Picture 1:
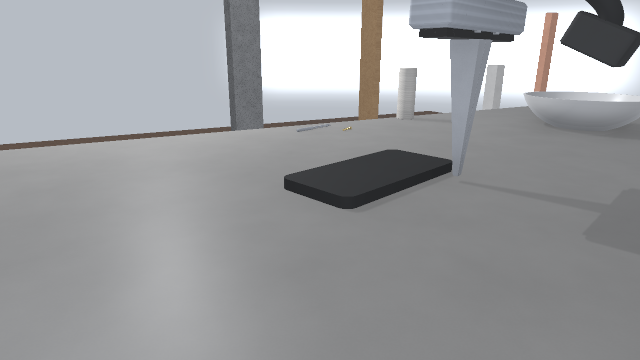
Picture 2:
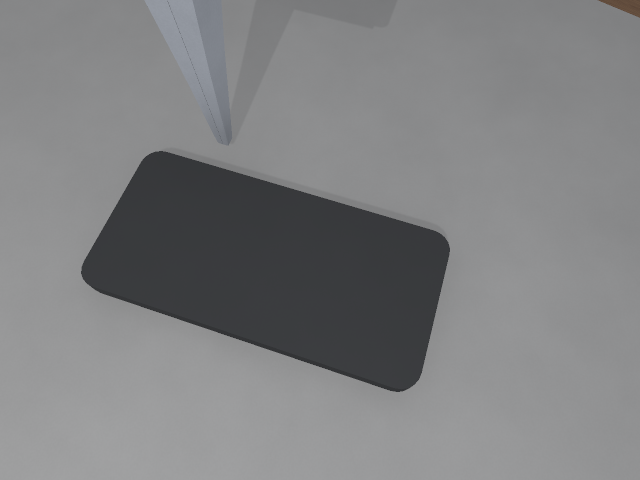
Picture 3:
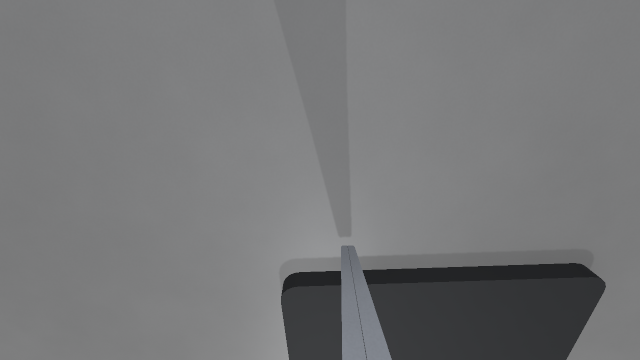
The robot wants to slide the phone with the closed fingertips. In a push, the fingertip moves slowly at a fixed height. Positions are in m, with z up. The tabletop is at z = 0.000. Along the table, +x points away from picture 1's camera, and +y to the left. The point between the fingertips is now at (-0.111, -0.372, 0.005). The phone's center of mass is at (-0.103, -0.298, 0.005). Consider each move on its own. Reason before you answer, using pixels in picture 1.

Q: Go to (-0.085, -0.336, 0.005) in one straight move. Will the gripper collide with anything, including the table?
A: Path of the gripper's tip: (456, 175) to (410, 167)
Height above the table: 0.005 m to 0.005 m
After 0.016 m, a finger hits the phone at (437, 167).
Answer: Yes.

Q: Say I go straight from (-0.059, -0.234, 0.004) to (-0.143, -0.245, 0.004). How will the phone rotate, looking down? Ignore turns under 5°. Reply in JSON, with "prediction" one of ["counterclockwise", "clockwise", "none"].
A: Center of mass: (374, 173)
Path: (305, 161) to (315, 186)
Looking along the push, its line passes 0.058 m right of the center of mass.
Pushing on the right turns it counterclockwise.
Answer: {"prediction": "counterclockwise"}

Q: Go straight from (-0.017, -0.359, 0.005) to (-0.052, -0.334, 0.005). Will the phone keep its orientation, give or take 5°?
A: Center of mass: (374, 173)
Path: (418, 152) to (402, 159)
The line of the push goes through the center of mass.
That leaves almost no lever to turn it.
Answer: Yes.

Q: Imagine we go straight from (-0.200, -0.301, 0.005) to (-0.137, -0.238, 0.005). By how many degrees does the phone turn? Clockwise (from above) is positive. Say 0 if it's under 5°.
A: Center of mass: (374, 173)
Path: (395, 210) to (307, 183)
Looking along the push, its line passes 0.067 m left of the center of mass.
Pushing on the left turns it clockwise.
Answer: 29

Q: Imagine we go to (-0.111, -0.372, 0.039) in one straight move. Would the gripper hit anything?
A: Path of the gripper's tip: (456, 175) to (460, 138)
Height above the table: 0.005 m to 0.039 m
Nothing is in the way.
Answer: No

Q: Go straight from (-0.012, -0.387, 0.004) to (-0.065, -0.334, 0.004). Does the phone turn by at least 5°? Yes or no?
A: Center of mass: (374, 173)
Path: (442, 152) to (404, 163)
Looking along the push, its line passes 0.002 m right of the center of mass.
That leaves almost no lever to turn it.
Answer: No
